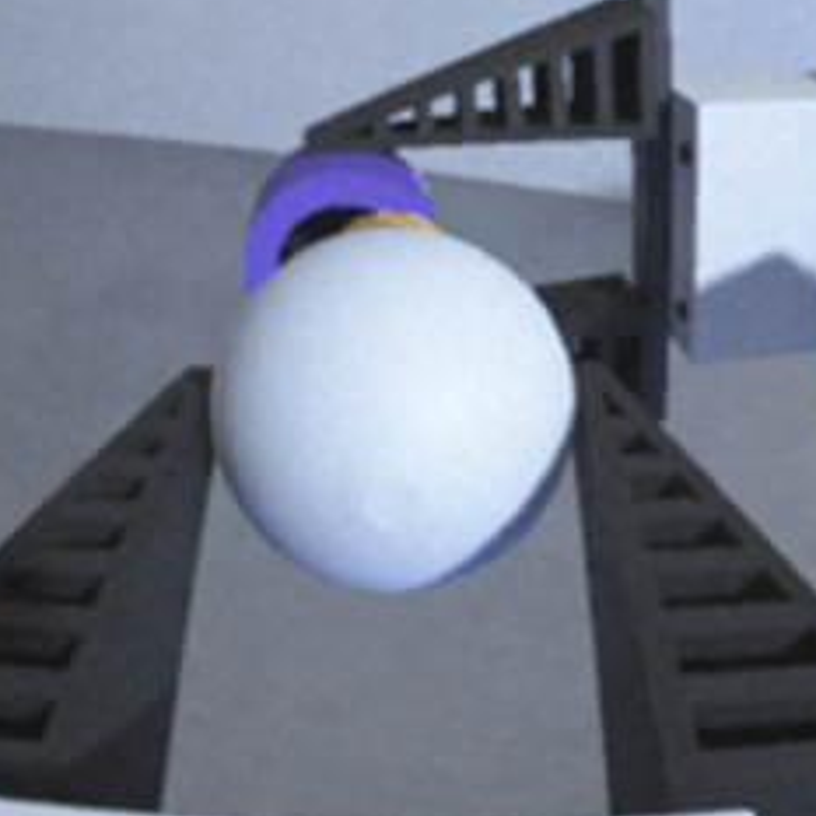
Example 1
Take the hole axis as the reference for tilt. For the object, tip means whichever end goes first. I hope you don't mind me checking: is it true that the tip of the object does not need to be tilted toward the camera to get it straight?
No

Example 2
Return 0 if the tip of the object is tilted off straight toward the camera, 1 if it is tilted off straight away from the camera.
1

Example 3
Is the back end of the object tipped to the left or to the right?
left

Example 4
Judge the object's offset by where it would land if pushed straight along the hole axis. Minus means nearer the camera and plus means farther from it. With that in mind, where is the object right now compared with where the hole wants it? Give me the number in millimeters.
-2 mm

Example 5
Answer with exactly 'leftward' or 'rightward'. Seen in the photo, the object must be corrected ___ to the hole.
leftward

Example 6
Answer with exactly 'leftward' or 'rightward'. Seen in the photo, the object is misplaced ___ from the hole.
rightward

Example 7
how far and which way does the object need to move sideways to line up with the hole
9 mm left
